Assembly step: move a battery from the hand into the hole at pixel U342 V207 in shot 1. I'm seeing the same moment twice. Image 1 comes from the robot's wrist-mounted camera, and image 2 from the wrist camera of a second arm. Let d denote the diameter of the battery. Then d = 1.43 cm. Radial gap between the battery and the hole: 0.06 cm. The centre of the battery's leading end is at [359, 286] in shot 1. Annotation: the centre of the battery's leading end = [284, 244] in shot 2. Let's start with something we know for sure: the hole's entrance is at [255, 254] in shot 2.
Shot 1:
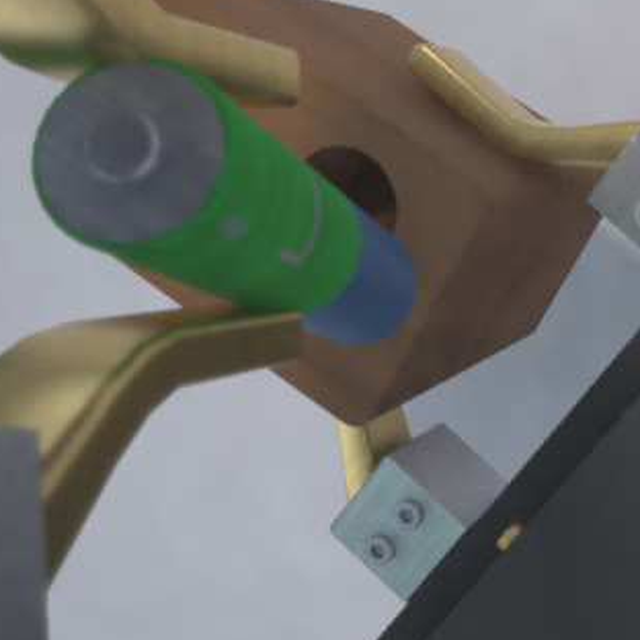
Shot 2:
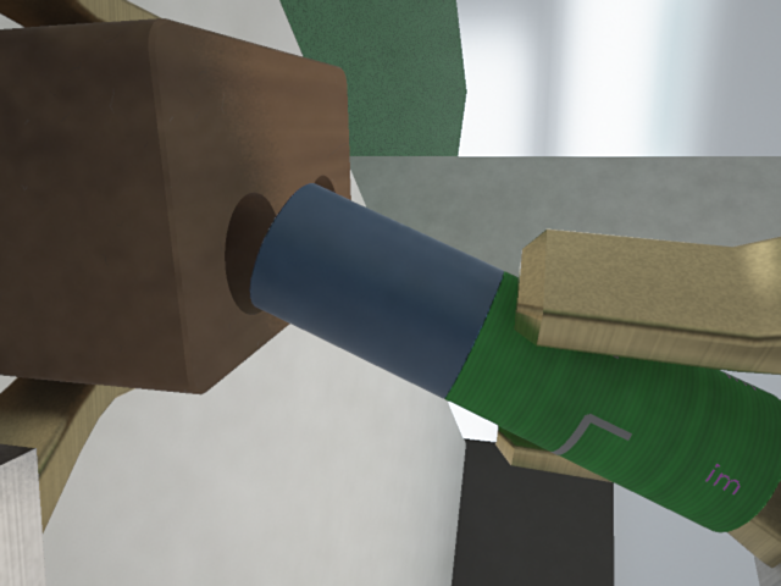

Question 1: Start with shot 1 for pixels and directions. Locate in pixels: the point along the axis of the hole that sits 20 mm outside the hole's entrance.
[241, 220]
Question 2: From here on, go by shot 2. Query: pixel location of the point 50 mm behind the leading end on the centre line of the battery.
[741, 461]
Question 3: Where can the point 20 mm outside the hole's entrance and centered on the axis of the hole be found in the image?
[409, 259]
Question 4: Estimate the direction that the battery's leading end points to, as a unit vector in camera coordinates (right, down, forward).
[-0.90, -0.42, 0.11]
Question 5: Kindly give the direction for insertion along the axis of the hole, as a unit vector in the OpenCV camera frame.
[-0.97, -0.04, 0.23]
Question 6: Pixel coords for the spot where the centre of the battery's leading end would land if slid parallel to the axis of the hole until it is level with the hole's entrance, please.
[209, 242]
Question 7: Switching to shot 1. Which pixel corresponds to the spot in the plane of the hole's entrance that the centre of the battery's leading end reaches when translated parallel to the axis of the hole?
[395, 275]
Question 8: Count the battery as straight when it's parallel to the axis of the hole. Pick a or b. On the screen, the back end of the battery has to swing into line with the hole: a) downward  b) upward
a
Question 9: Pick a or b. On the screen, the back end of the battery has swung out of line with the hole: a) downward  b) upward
b
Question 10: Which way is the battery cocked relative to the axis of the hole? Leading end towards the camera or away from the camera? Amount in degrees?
away, 16.8°
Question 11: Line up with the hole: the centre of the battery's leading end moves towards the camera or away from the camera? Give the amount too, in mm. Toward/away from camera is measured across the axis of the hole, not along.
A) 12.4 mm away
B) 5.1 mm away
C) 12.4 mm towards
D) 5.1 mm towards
B
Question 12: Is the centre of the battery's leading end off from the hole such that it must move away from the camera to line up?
yes
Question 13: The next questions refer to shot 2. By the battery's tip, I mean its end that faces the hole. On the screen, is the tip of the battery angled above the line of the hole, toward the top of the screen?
Yes
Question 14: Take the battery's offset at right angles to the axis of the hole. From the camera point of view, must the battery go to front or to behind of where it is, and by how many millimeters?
To behind, 11.1 mm
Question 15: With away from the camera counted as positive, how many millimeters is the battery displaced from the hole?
-11.1 mm
